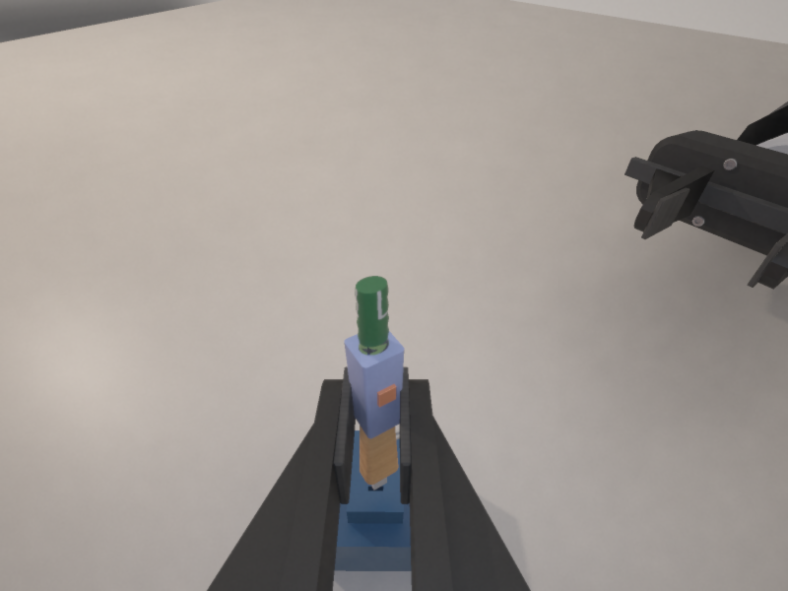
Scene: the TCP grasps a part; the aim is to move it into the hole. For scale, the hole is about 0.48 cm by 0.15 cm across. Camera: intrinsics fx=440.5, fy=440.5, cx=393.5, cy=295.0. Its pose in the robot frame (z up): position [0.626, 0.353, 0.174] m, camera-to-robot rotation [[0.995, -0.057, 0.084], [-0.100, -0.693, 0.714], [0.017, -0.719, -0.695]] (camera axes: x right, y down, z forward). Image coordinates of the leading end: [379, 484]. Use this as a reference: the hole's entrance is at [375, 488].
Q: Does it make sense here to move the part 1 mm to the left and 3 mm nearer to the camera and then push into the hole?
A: No. That move goes the wrong way. Swing the part's upper end 5° nearer to the camera, pivoting on its leading end. Twist it 32° clockwise, as seen from its upper end. Shift the part 1 mm to the left and 3 mm further from the camera. Then guide it straight in.
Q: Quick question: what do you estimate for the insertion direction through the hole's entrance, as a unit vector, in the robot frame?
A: [0.00, 0.00, -1.00]
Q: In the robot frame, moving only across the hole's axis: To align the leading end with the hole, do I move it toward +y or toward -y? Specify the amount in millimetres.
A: 3 mm +y
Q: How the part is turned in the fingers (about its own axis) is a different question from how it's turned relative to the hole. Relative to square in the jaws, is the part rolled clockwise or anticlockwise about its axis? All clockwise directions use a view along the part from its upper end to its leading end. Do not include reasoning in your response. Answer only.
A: Anticlockwise
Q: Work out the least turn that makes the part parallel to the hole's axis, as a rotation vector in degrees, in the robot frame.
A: [5, 1, 0]
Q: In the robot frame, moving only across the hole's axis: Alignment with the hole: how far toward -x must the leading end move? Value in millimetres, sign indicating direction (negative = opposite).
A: 1
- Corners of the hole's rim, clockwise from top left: [368, 486], [383, 486], [383, 490], [367, 490]
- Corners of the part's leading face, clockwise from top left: [372, 487], [385, 479], [387, 482], [374, 490]
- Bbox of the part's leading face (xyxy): [372, 479, 387, 490]
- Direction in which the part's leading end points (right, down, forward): [0.00, 0.77, 0.63]
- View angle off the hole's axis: 22°
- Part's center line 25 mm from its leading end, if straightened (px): [379, 443]
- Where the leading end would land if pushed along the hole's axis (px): [379, 496]
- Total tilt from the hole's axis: 5°
